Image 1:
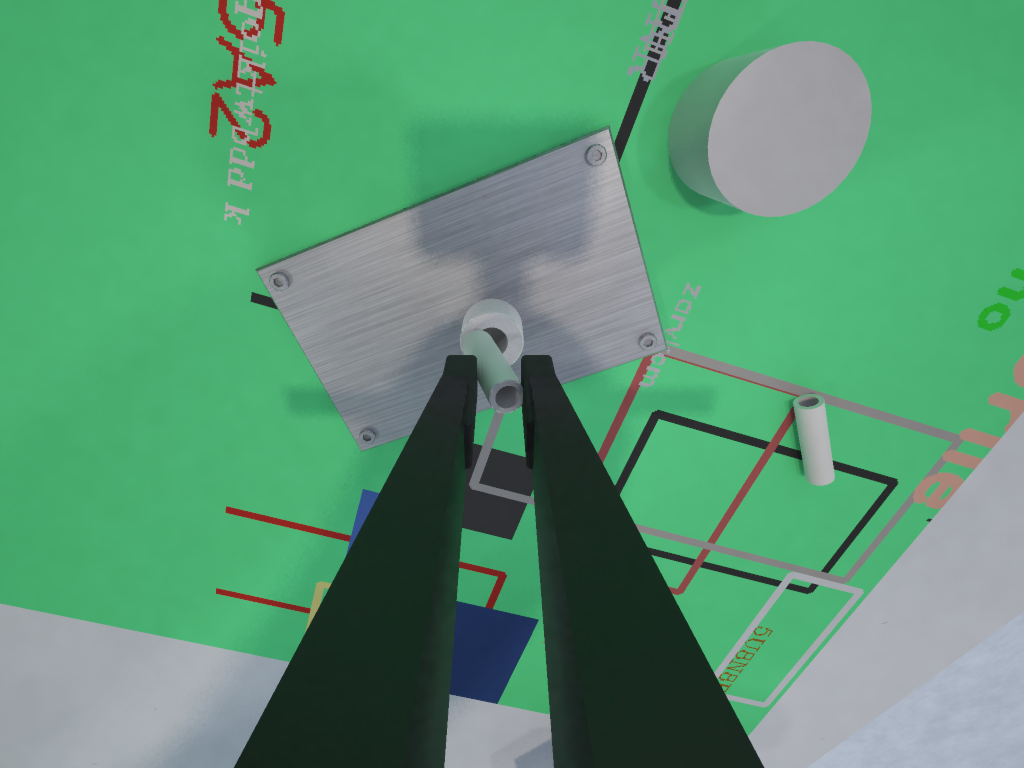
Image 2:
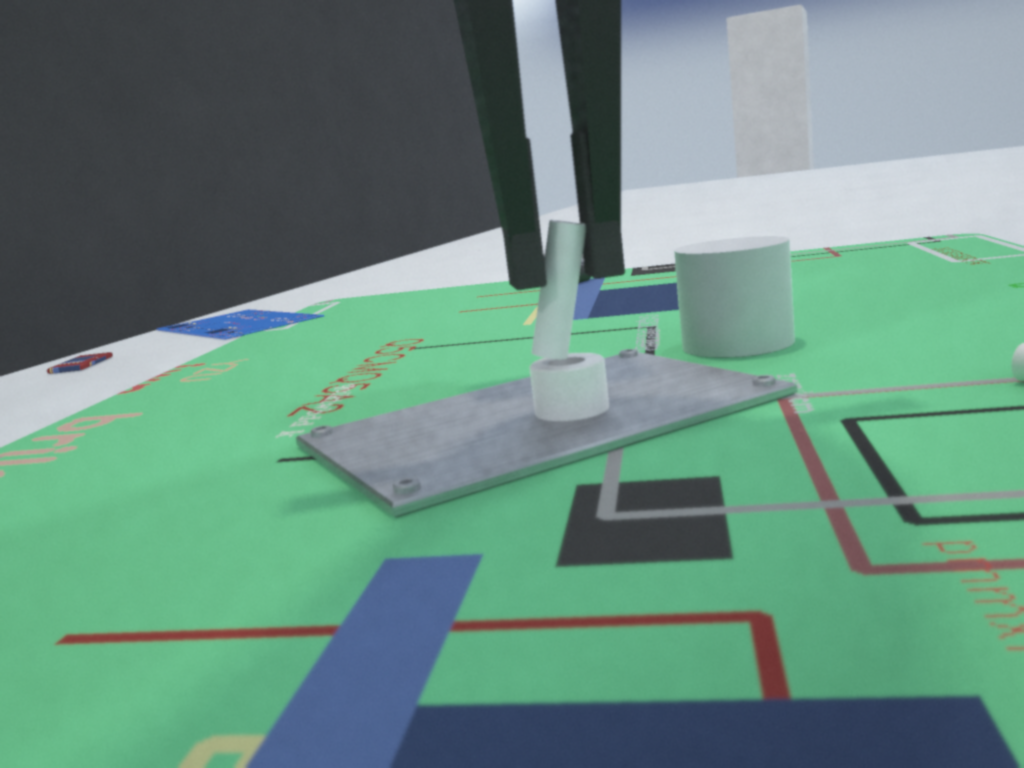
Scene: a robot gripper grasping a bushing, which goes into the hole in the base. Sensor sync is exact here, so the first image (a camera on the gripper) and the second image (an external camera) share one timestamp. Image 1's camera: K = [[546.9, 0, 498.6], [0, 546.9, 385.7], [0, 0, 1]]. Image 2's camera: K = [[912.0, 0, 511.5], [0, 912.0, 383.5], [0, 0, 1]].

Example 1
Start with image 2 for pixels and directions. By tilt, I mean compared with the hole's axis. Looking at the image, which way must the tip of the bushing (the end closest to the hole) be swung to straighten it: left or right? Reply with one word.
right
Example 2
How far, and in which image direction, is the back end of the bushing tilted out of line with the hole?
14° to the right
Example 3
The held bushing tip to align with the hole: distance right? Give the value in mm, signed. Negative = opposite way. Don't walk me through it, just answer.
4
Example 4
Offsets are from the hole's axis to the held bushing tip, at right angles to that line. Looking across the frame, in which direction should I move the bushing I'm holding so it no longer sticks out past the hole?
To the right.
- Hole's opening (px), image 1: [491, 342]
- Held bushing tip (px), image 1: [477, 344]
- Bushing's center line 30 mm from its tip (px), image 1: [505, 393]
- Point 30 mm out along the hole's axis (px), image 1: [490, 390]
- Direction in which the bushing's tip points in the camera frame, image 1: [-0.25, -0.44, 0.86]
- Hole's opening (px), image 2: [566, 361]
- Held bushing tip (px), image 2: [549, 355]
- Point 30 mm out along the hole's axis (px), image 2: [552, 236]
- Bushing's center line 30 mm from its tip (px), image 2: [566, 230]
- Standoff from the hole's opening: 2 mm
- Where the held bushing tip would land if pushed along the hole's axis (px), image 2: [550, 363]
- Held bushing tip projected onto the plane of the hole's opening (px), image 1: [477, 342]
